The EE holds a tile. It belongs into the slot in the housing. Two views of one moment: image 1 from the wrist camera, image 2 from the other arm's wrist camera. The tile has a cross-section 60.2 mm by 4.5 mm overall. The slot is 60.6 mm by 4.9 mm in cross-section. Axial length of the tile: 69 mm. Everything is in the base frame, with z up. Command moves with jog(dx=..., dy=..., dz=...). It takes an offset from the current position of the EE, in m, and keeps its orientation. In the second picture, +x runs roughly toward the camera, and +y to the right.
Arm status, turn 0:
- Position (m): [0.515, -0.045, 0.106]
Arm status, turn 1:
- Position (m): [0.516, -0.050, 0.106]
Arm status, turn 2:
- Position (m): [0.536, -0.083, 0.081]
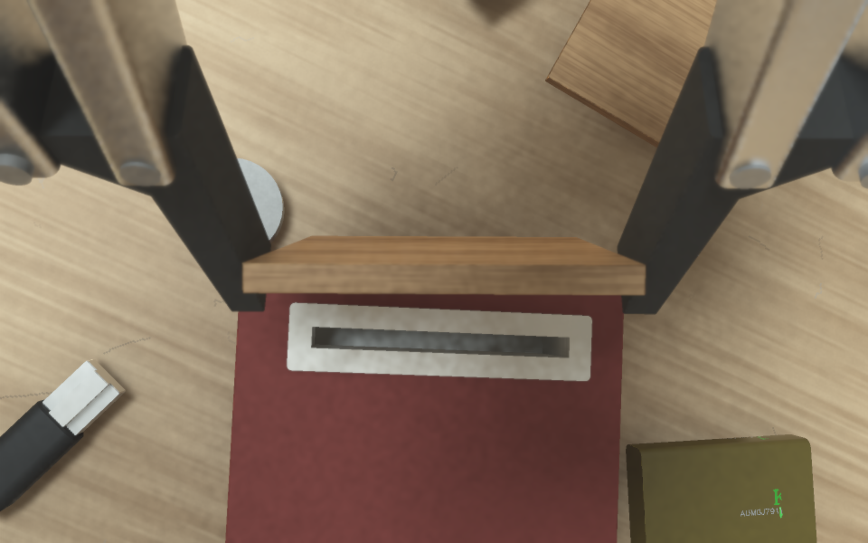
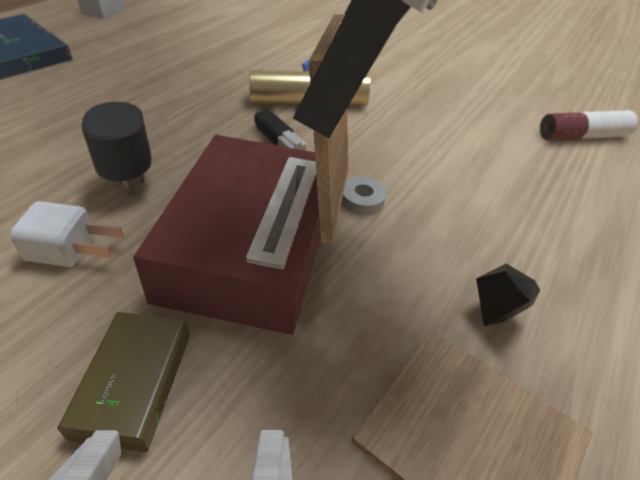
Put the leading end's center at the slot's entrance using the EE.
jog(dx=-0.004, dy=-0.022, dz=-0.006)
